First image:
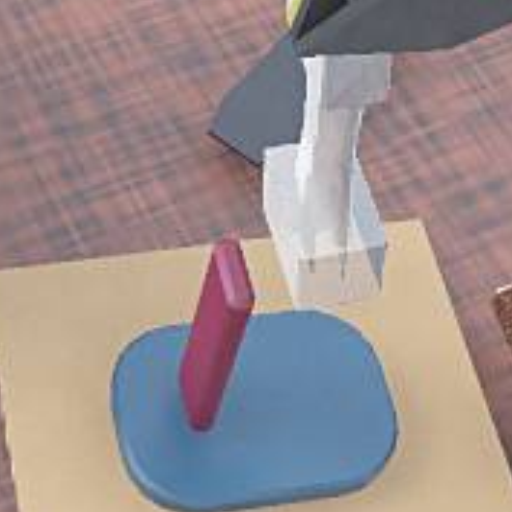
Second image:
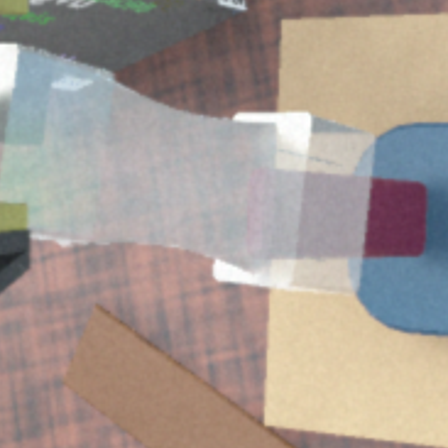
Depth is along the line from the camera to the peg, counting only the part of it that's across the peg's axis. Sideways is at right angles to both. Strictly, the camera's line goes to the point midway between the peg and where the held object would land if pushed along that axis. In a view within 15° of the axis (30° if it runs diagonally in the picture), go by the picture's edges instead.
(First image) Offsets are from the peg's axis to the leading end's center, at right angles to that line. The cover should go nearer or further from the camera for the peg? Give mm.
Nearer, 6.6 mm.
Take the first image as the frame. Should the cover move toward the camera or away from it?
toward
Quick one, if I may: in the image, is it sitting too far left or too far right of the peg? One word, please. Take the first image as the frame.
right
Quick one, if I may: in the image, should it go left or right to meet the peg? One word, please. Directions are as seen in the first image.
left
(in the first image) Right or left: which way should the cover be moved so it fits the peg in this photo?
left
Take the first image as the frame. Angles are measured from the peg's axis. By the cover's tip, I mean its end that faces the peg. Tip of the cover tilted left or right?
Right
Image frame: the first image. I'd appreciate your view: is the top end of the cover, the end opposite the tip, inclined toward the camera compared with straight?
No
